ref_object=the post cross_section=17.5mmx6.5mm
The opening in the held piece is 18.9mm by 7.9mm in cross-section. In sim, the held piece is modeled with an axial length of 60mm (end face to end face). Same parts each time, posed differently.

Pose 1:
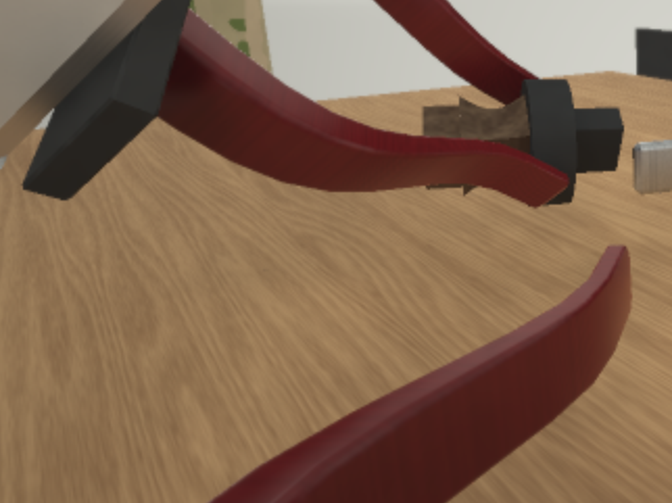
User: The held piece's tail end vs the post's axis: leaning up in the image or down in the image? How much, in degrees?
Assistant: 2.6 degrees up

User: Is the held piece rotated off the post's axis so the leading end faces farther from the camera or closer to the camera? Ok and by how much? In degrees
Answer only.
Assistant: 1.4 degrees closer

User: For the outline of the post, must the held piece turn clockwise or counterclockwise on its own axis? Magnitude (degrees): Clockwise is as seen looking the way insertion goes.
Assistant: 33.0 degrees counterclockwise

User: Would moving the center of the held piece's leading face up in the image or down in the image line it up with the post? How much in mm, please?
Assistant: 10.7 mm down
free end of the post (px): (634, 169)

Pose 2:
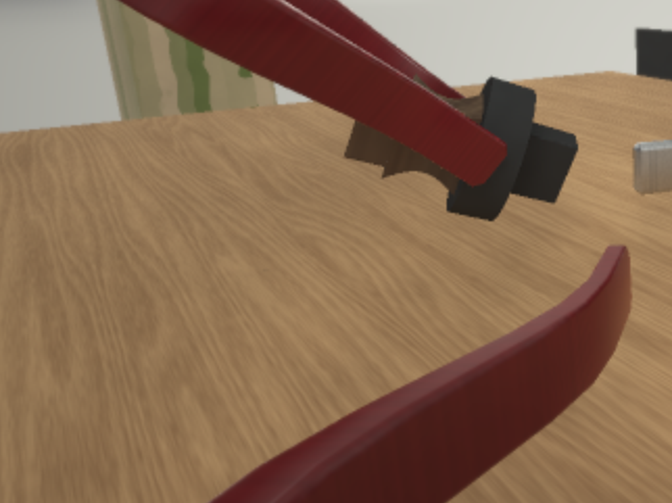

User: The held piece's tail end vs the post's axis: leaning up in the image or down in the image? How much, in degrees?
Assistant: 20.9 degrees up

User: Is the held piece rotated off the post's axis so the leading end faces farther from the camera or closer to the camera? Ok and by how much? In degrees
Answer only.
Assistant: 5.3 degrees farther

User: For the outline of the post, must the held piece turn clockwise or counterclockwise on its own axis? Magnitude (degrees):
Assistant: 14.3 degrees counterclockwise

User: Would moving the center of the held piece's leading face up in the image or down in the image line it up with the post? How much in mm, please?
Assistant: 2.5 mm down
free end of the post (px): (634, 169)

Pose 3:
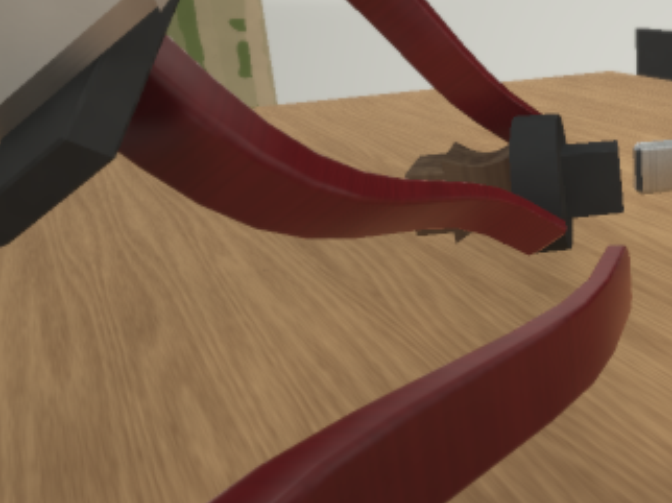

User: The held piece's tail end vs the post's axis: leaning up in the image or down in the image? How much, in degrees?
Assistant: 1.1 degrees up

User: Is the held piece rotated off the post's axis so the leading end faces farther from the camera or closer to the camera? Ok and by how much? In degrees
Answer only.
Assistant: 14.4 degrees closer

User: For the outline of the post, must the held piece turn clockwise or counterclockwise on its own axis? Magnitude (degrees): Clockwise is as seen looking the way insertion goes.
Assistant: 3.8 degrees counterclockwise

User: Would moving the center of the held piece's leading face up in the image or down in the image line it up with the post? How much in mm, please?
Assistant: 1.7 mm up
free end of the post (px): (634, 169)

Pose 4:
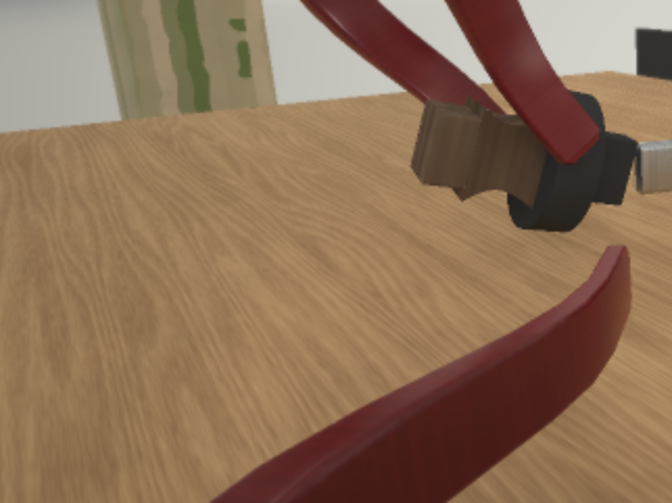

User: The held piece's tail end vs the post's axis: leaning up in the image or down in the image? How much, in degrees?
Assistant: 13.2 degrees up

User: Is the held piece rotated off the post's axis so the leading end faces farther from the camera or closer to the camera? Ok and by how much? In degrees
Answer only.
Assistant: 14.8 degrees farther

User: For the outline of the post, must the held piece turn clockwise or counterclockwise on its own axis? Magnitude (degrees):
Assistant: 1.6 degrees counterclockwise

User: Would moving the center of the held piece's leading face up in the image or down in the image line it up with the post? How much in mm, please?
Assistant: 0.2 mm down
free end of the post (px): (634, 169)

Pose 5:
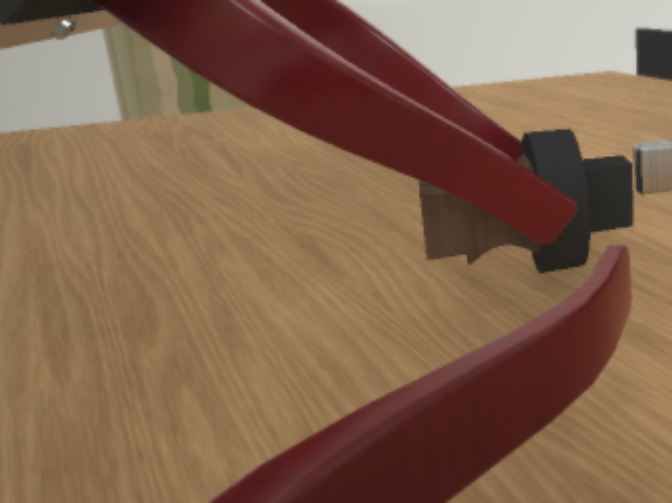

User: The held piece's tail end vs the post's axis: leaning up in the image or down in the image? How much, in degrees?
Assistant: 0.5 degrees down

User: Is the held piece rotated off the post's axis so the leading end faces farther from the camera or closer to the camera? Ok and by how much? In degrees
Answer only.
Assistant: 0.8 degrees farther

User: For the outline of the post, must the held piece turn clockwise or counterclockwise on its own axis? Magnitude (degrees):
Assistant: 1.0 degrees counterclockwise

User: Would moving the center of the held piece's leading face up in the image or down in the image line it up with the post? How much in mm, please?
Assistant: 6.6 mm up
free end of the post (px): (634, 169)

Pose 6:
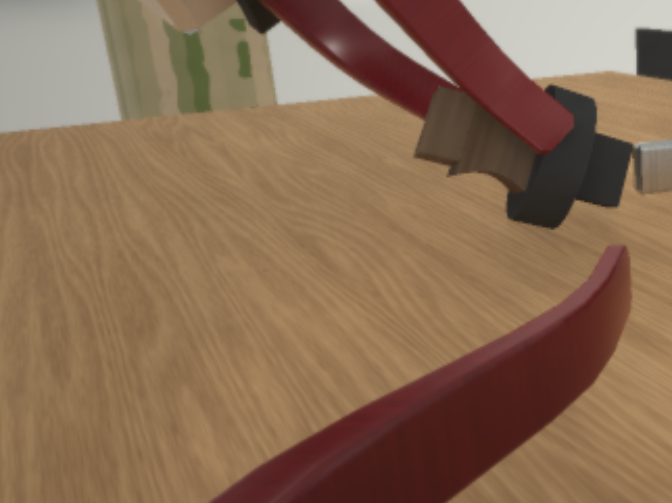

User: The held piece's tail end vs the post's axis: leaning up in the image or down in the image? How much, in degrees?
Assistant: 21.1 degrees up

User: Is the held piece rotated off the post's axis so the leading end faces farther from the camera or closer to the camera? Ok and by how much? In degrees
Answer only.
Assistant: 6.2 degrees farther

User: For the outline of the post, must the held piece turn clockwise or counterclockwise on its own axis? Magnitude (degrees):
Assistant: 17.8 degrees clockwise

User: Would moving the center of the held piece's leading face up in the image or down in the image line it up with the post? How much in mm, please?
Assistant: 1.7 mm up
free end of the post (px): (634, 169)

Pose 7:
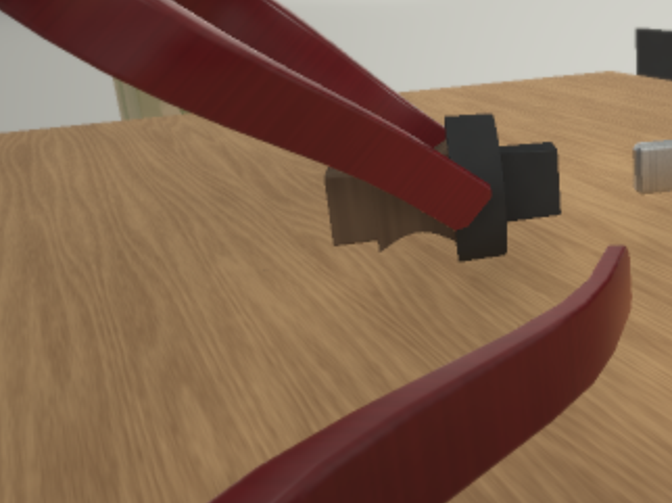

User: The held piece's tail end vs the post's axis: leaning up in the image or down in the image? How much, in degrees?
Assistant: 0.0 degrees

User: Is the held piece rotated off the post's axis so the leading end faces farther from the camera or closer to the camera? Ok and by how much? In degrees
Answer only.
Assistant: 0.0 degrees

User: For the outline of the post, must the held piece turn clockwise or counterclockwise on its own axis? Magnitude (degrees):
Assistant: 0.0 degrees

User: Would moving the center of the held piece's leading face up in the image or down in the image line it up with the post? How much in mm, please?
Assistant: 0.0 mm
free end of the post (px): (634, 169)

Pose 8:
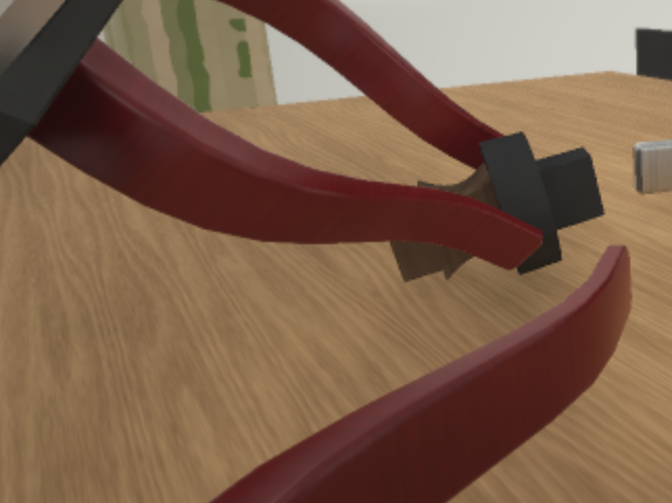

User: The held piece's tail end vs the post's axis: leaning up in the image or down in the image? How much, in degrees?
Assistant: 10.5 degrees down

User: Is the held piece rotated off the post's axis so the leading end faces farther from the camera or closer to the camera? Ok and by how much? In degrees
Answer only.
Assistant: 2.4 degrees closer

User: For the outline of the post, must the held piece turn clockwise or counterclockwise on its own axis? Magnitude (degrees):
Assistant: 3.0 degrees counterclockwise

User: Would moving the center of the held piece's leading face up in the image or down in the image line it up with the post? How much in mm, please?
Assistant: 2.2 mm up
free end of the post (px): (634, 169)
